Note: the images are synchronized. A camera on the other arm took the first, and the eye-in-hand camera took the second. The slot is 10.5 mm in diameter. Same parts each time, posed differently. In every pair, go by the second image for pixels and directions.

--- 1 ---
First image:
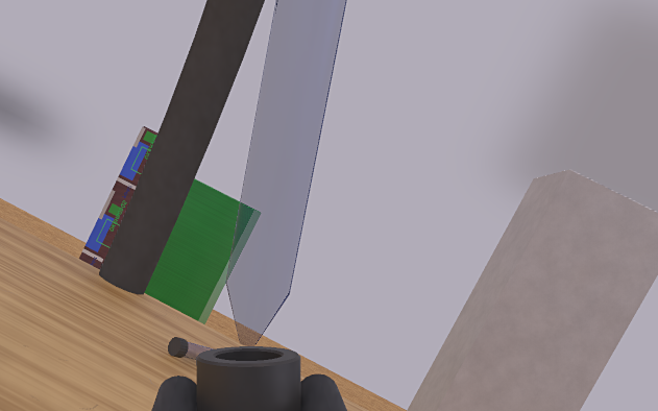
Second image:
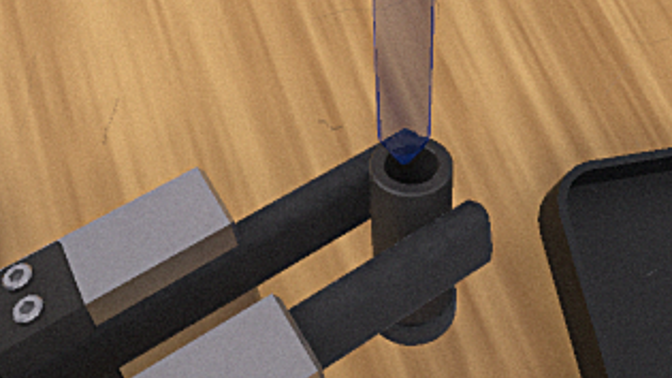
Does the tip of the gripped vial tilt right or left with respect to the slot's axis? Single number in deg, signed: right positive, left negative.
0
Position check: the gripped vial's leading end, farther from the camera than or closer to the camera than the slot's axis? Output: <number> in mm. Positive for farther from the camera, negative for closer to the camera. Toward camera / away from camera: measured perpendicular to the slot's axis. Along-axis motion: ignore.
-0.7
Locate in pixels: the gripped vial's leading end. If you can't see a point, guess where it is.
(404, 158)
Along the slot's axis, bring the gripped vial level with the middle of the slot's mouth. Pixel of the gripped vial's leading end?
(404, 165)
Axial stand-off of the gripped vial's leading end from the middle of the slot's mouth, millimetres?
1.9 mm

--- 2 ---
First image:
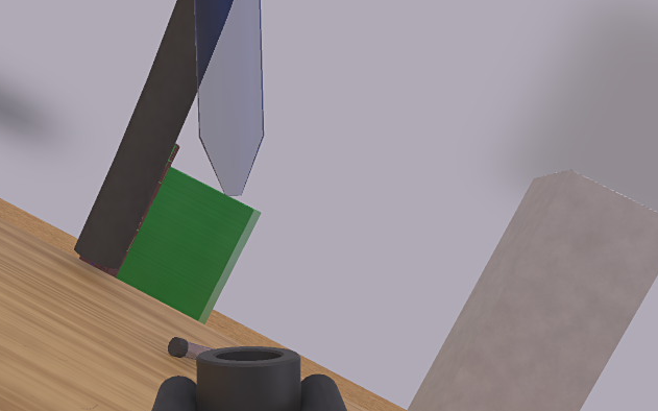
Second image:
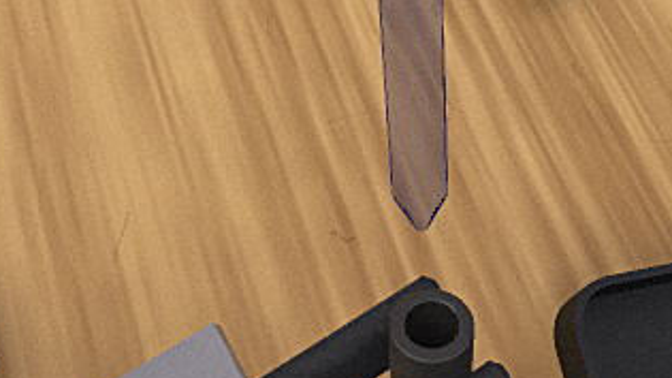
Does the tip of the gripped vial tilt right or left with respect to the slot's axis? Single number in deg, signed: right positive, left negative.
2
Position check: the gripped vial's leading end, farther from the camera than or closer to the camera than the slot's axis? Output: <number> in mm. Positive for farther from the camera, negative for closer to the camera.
1.1
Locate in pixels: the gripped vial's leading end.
(421, 226)
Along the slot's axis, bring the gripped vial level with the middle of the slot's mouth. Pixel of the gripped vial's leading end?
(421, 318)
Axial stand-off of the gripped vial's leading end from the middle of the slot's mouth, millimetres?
24.7 mm

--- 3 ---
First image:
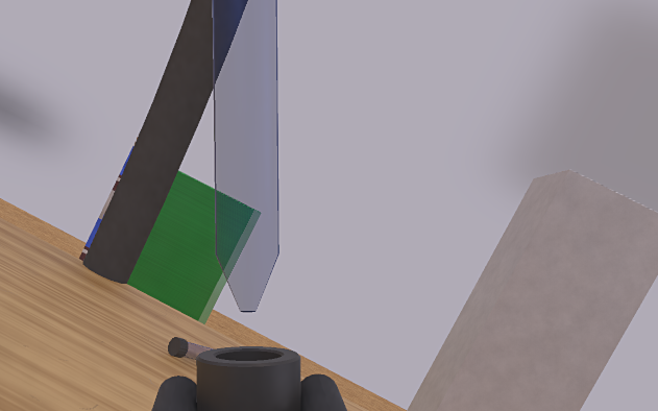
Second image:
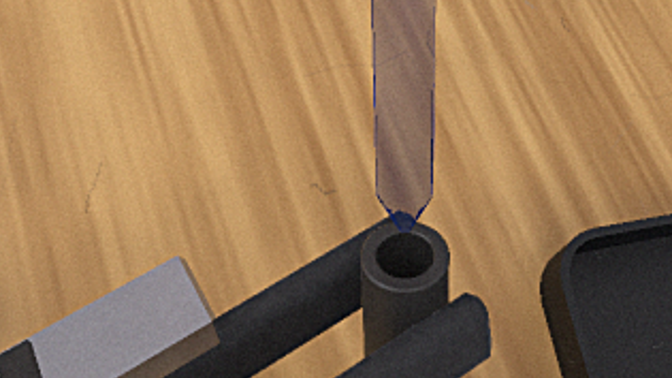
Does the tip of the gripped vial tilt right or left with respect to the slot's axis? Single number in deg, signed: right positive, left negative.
0
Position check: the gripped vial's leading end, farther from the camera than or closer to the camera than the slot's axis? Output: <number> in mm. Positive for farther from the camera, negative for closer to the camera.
0.0
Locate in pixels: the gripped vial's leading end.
(404, 227)
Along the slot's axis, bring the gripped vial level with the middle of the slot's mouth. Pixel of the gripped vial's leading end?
(405, 253)
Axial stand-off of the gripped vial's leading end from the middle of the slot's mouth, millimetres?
6.8 mm
